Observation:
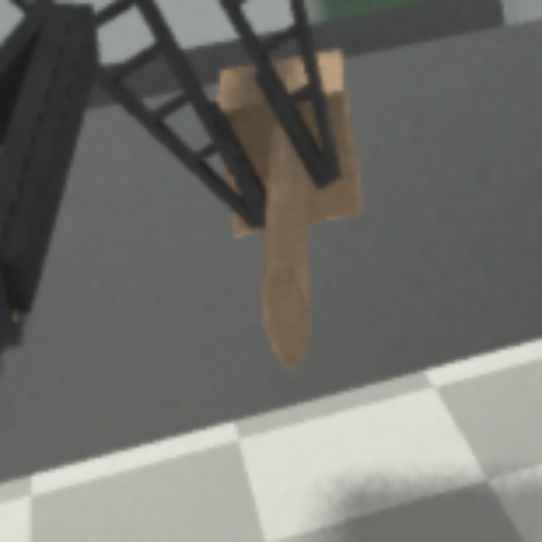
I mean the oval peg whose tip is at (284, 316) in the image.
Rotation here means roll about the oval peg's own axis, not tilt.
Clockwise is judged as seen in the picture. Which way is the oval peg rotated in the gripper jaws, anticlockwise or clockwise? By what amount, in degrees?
23° clockwise

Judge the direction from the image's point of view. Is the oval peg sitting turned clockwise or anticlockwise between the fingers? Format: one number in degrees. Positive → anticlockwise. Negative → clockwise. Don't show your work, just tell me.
-23

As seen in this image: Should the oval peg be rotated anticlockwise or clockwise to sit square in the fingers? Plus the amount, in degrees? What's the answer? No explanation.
23° anticlockwise

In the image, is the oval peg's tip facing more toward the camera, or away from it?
toward
